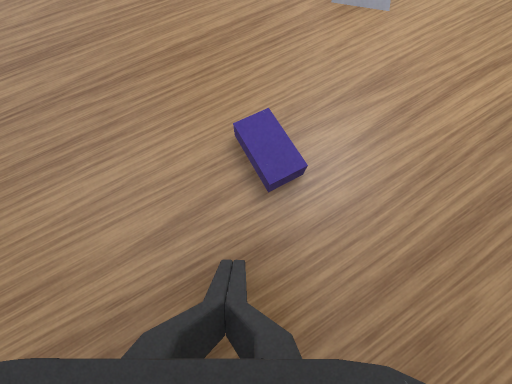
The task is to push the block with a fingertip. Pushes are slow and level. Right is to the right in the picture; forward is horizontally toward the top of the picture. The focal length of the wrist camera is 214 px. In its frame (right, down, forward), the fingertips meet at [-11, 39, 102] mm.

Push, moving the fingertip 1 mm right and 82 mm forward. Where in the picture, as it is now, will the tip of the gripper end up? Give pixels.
[239, 127]

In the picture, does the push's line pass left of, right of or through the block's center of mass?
Left of it

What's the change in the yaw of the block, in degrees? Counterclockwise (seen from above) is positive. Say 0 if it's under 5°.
-19

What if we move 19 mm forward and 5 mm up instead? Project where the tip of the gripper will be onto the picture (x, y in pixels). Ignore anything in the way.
[233, 232]

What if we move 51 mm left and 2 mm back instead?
[125, 278]

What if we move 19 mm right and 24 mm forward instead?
[272, 224]
